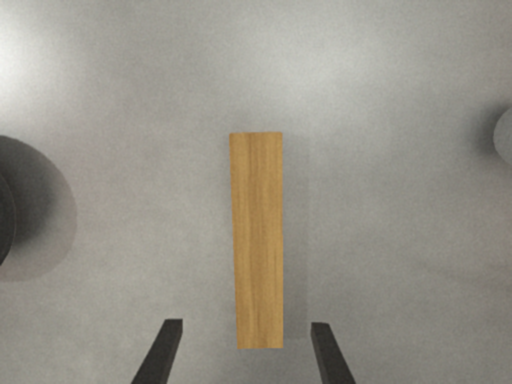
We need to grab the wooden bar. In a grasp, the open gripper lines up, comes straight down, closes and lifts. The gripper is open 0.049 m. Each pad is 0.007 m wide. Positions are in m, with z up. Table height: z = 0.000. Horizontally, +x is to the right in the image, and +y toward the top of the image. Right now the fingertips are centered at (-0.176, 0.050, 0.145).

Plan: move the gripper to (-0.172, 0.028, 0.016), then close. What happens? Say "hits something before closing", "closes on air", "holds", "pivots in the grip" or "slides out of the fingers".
holds

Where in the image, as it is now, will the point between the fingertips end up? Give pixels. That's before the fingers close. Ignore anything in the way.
(255, 248)

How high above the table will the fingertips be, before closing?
0.016 m
